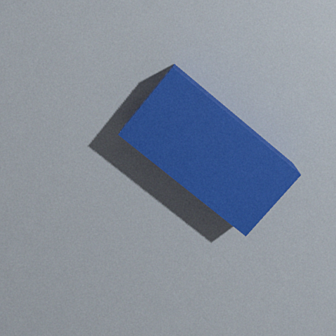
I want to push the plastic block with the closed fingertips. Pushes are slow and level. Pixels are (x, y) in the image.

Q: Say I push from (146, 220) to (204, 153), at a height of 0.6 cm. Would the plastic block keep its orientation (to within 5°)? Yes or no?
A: Yes
